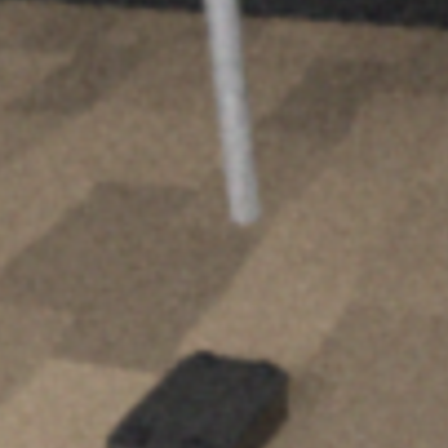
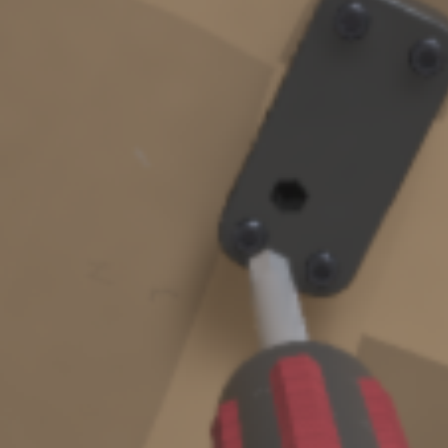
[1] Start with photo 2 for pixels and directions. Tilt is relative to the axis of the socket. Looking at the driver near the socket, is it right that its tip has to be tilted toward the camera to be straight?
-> Yes
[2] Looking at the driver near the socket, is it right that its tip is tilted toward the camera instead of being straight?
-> No
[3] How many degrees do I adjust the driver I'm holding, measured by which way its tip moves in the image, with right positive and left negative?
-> 7.7°
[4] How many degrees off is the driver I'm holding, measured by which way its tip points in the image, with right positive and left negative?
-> -7.7°
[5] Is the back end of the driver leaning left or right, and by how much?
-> Right, 7.7°
